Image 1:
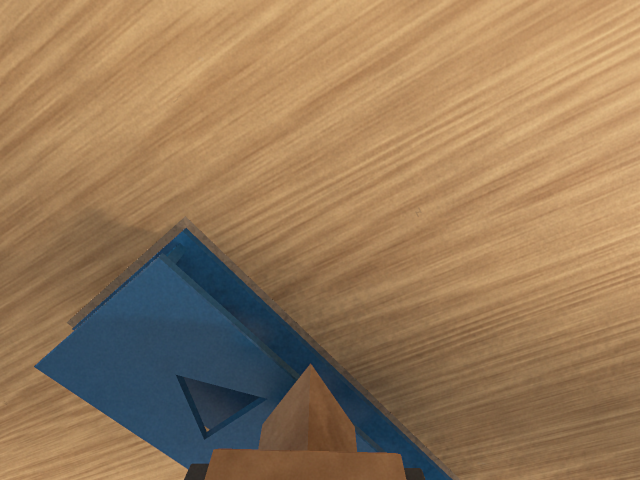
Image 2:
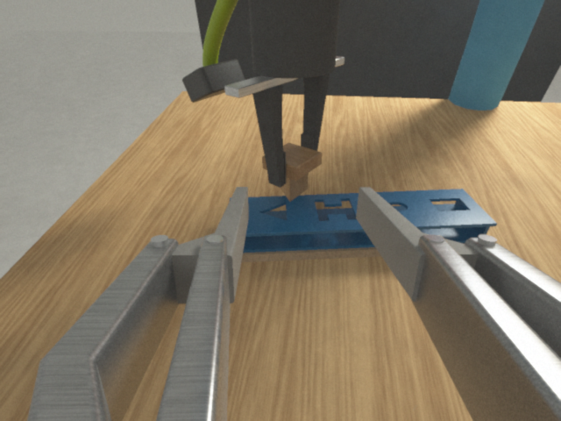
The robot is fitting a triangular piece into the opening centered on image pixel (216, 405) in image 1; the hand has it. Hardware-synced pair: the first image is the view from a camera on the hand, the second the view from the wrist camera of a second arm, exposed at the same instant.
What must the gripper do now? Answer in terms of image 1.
Twist the triangular piece 42° anticlockwise, as seen from its rear end. Shift the triangular piece 2.81 cm to the left and 0.97 cm away from the viewer. Then guide it straight in.
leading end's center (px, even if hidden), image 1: [309, 402]
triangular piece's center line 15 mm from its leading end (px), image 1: [307, 449]
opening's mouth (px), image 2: [277, 211]
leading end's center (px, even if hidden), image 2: [292, 193]
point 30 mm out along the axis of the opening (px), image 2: [276, 182]
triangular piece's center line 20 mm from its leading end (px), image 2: [292, 175]
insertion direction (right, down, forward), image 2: [0.02, 0.82, 0.58]
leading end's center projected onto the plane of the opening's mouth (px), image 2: [292, 195]
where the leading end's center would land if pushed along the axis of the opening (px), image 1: [309, 395]
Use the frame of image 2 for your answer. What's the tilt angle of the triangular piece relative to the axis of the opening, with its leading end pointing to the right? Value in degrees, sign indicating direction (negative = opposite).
0
